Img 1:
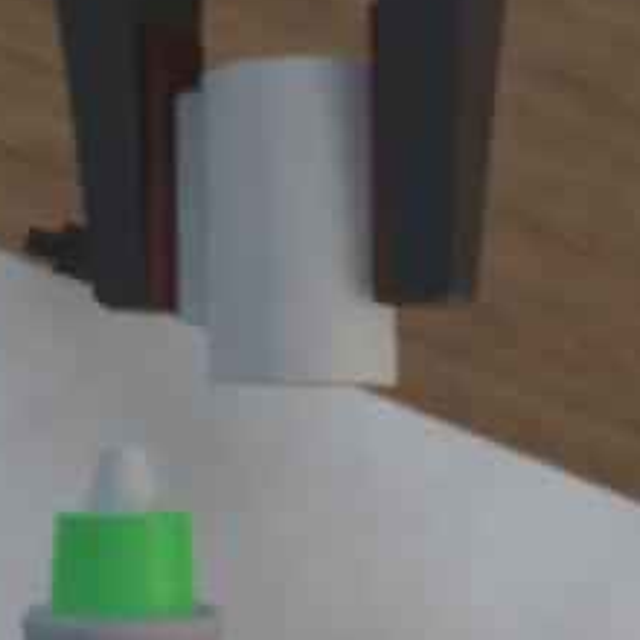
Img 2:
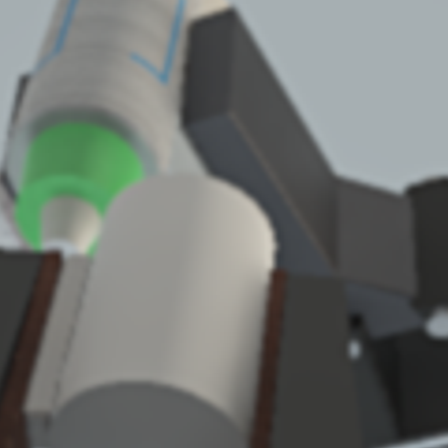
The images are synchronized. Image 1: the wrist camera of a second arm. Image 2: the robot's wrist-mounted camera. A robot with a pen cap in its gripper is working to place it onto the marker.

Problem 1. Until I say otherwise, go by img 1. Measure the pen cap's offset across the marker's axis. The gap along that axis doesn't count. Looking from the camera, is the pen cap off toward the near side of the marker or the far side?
Far side
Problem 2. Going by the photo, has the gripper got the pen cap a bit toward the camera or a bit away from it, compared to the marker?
A bit away from the camera, 2.1 mm.
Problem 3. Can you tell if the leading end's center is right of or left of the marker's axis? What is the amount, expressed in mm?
right, 17.0 mm
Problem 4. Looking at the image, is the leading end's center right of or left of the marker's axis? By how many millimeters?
right, 17.0 mm
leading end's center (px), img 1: (300, 385)
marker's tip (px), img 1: (122, 447)
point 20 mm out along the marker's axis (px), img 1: (122, 238)
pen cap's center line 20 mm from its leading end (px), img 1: (297, 179)
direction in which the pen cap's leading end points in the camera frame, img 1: [0.01, 1.00, 0.09]
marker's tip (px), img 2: (61, 254)
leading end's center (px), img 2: (187, 241)
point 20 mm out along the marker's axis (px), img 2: (27, 378)
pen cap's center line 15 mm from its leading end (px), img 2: (169, 338)
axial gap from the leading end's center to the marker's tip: 6.0 mm
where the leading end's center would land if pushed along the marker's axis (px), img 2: (193, 206)
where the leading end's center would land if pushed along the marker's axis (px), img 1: (299, 447)
